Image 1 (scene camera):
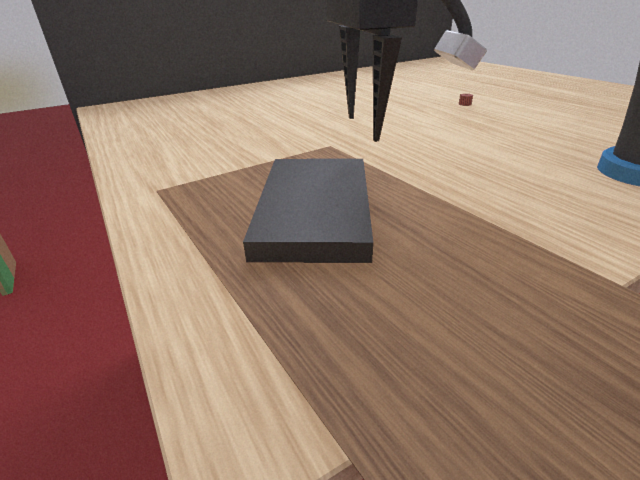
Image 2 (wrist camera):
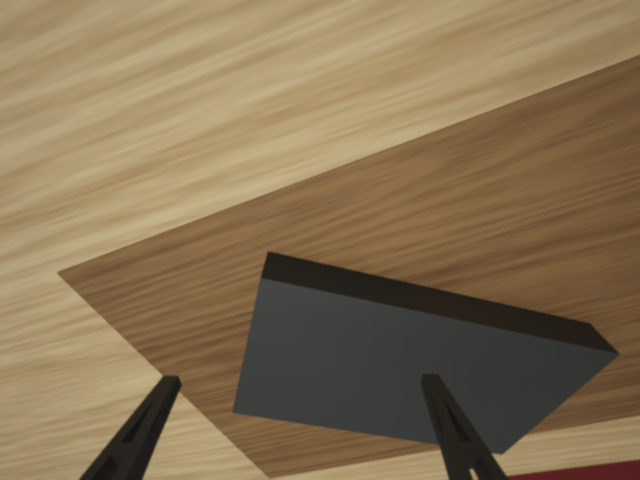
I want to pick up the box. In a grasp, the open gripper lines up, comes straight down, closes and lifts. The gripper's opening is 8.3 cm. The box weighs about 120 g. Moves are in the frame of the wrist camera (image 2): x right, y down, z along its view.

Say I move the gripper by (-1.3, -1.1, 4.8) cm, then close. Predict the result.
A finger hits the box on the way in.

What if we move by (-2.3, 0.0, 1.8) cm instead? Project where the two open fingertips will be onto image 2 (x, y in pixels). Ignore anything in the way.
(142, 360) and (348, 358)

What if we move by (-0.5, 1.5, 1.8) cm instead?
(188, 397) and (393, 397)

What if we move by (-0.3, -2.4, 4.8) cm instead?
(218, 289) and (384, 287)

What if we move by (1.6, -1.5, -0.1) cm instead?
(225, 338) and (469, 336)
